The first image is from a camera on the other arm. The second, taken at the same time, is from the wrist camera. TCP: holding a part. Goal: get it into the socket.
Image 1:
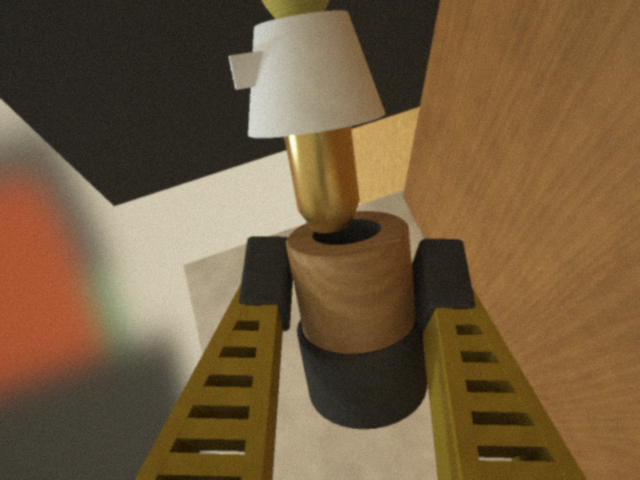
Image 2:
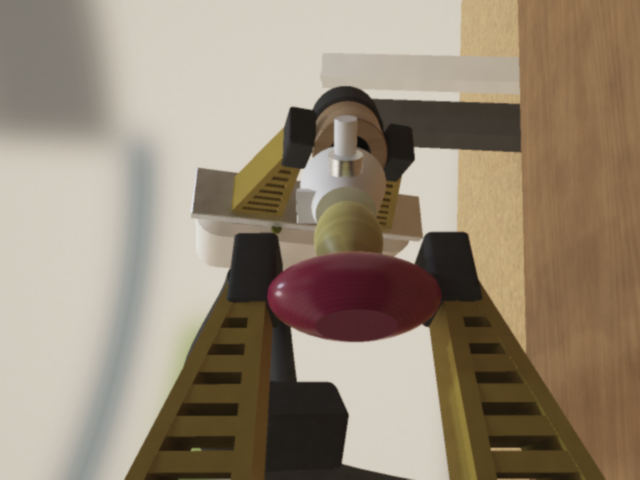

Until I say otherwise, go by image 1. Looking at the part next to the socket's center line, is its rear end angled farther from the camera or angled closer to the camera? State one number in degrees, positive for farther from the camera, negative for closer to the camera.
0
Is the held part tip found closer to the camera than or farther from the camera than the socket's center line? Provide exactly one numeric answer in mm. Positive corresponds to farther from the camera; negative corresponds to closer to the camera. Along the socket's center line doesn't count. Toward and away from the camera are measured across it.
-1.8
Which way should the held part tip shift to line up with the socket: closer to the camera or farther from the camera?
Farther
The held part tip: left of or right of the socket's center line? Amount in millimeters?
2.9 mm left
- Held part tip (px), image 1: (331, 225)
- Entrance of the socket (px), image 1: (346, 231)
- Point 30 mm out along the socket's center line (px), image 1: (325, 80)
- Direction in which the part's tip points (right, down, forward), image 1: [0.15, 0.92, 0.37]
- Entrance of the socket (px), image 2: (349, 155)
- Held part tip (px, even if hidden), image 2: (340, 161)
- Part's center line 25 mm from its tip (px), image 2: (343, 193)
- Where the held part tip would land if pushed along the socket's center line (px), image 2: (340, 158)
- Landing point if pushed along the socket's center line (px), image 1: (333, 236)
